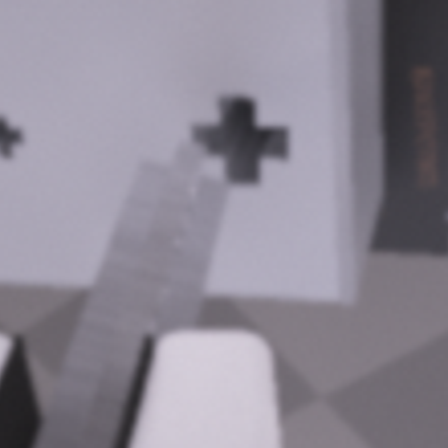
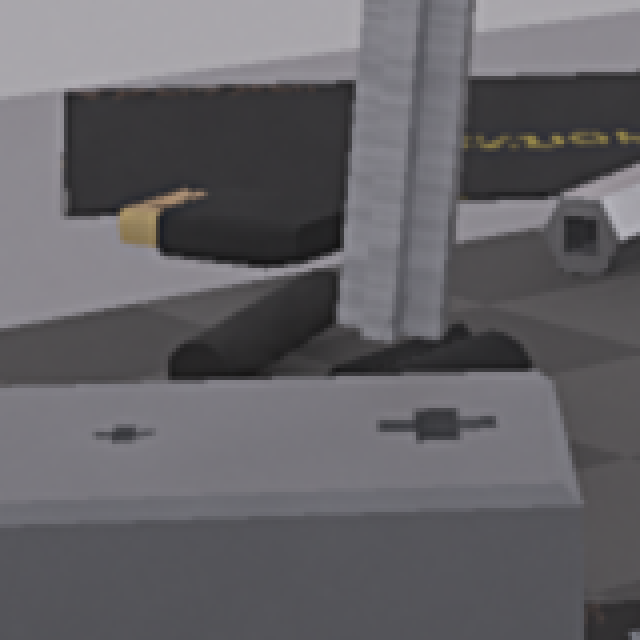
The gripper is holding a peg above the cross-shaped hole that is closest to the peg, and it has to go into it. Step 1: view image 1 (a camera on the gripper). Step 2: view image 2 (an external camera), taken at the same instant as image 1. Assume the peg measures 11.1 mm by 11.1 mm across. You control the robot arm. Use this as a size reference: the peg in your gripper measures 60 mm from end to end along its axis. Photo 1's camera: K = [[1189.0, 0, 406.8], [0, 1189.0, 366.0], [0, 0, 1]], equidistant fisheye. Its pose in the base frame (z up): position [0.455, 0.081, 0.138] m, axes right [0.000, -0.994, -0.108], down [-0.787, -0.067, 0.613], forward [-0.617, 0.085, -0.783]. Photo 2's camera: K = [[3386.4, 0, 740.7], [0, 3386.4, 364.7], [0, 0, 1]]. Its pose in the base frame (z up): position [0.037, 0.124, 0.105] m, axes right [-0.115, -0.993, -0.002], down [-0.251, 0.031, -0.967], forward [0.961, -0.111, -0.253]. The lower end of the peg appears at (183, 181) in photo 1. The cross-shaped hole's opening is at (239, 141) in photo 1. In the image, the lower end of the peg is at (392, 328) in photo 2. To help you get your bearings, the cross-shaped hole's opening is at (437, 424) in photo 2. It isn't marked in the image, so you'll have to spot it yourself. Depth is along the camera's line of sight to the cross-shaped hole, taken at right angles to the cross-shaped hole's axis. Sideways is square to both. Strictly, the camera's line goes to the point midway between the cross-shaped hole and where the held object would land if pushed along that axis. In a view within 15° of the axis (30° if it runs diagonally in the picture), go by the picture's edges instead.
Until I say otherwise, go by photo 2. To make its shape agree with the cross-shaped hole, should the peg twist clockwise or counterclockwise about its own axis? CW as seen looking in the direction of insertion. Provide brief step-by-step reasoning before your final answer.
Across its tip, its midline runs from (342, 320) to (442, 336)
Matched to the cross-shaped hole, that would run from (339, 324) to (444, 332)
So it's rolled about 18° clockwise
=> Counterclockwise
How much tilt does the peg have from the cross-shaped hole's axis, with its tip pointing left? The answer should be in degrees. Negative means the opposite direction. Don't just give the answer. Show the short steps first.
Tip at (392, 328)
30 mm back along its center line: (415, 48)
If it were straight, that would be at (384, 47)
The difference has a component of 31.4 px right
At about 9.7 px/mm, that's 31.4 / 9.7 = 3.2 mm
Its rear end leans asin(3.2 / 30) = 6° that way, so its tip points left
=> +6
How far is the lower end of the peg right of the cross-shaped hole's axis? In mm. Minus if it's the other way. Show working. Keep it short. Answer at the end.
Tip at (392, 328), cross-shaped hole at (437, 424)
Gap along the axis ≈ 10.7 mm
Pushed straight in, it lands at (394, 425)
Its miss has a component of 42.2 px left
Scale that way ≈ 9.42 px/mm
Offset = 42.2 / 9.42 = 4.5 mm
=> -4.5
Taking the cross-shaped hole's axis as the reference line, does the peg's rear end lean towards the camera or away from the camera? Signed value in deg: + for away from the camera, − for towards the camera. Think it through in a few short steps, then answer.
If it were straight, the peg would be seen about 76° from end-on
It's seen about 76° from end-on
Its rear end leans 76 - 76 = 0°
=> 0
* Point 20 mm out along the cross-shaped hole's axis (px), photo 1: (200, 223)
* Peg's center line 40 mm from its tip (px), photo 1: (117, 395)
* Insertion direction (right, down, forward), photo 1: [0.11, -0.61, 0.78]
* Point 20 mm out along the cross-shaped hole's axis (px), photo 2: (432, 241)
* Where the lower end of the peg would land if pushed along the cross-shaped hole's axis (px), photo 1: (205, 141)
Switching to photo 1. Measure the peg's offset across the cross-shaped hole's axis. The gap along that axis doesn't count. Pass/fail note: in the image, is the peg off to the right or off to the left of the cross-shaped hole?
Off to the left
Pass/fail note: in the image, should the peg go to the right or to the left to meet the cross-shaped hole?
To the right
